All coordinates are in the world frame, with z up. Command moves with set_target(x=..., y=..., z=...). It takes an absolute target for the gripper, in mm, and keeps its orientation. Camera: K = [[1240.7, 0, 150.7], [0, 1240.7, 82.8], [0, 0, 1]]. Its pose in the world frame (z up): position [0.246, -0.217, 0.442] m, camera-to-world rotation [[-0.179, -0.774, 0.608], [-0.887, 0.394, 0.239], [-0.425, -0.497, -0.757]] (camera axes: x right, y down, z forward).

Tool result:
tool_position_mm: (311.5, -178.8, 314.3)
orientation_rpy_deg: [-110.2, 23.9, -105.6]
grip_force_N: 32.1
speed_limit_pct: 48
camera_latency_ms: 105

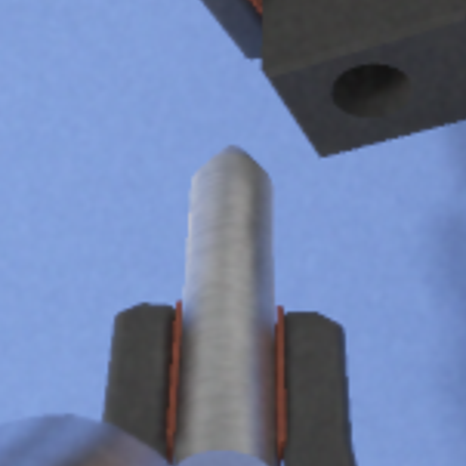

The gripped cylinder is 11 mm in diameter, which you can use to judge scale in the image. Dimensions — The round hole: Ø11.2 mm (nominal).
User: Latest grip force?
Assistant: 32.1 N
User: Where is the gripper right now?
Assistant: (311.5, -178.8, 314.3)
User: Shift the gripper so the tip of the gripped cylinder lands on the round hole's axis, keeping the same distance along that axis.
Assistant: set_target(x=307.3, y=-197.7, z=311.6)
